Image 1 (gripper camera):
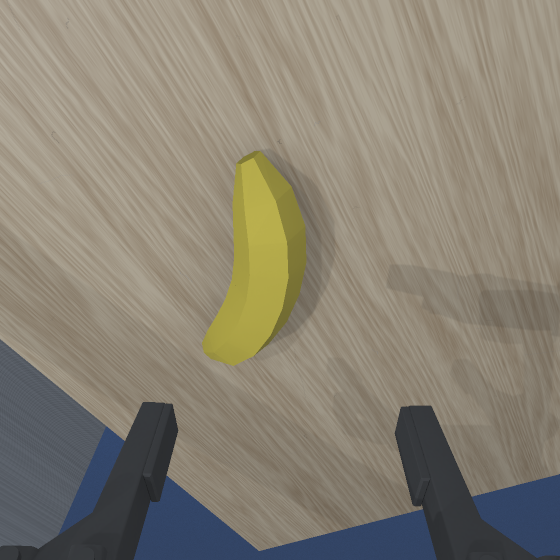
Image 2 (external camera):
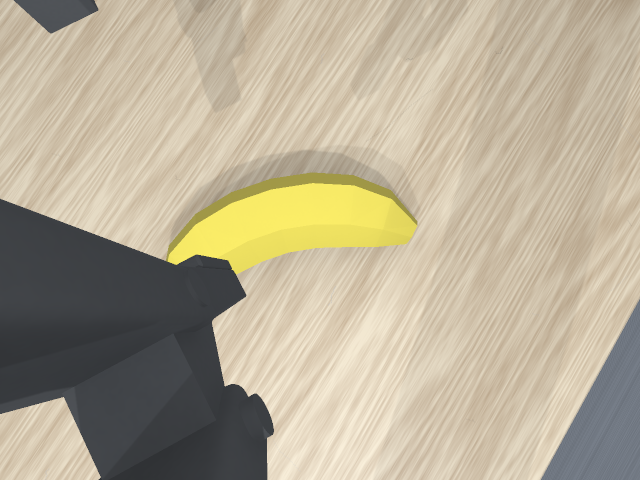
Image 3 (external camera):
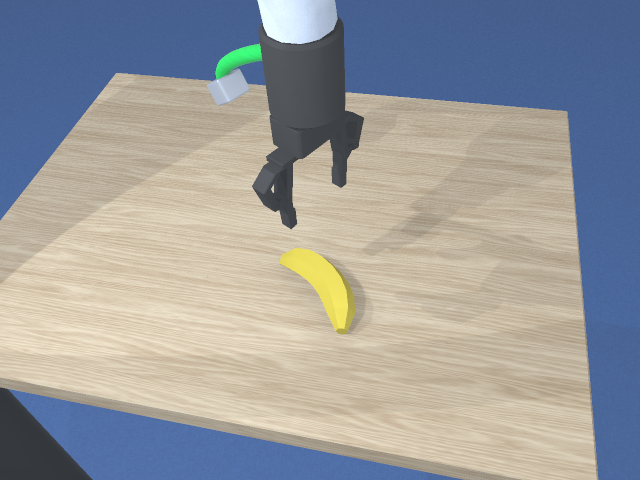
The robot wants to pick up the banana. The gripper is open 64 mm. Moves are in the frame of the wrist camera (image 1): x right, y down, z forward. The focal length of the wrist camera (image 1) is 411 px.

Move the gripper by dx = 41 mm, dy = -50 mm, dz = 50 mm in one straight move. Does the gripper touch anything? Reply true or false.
false

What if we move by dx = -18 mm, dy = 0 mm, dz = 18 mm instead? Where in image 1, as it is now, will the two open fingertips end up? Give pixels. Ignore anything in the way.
(135, 398) and (327, 401)

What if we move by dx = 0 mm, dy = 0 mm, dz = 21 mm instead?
(191, 395) and (379, 398)

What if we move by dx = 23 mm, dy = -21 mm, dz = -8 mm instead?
(252, 349) and (490, 351)

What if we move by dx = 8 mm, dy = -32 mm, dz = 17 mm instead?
(212, 303) and (406, 304)

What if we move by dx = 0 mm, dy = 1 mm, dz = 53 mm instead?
(208, 377) and (360, 378)

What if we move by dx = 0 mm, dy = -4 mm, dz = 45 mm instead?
(204, 368) and (364, 370)

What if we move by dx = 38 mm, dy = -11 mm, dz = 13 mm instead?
(302, 368) and (502, 371)

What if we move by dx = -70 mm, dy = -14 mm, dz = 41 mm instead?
(23, 346) and (187, 348)
